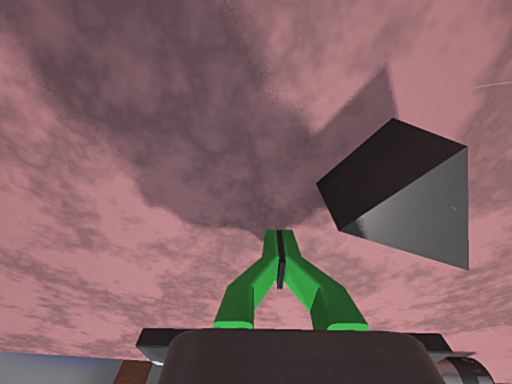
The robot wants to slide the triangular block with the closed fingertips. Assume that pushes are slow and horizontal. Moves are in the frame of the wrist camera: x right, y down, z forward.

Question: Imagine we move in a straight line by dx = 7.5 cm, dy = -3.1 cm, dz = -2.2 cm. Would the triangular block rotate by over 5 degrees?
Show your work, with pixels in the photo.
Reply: The push goes from (277, 243) to (435, 193).
In the photo, it goes mostly right.
The center of mass is at (395, 198). Projected to the push's height, it's at (383, 187).
The push's line passes below the center of mass.
Pushing right, below the center of mass, turns it counterclockwise.
Answer: Yes

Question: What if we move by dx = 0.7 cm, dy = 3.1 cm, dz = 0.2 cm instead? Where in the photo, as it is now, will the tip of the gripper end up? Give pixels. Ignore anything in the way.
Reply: (288, 290)
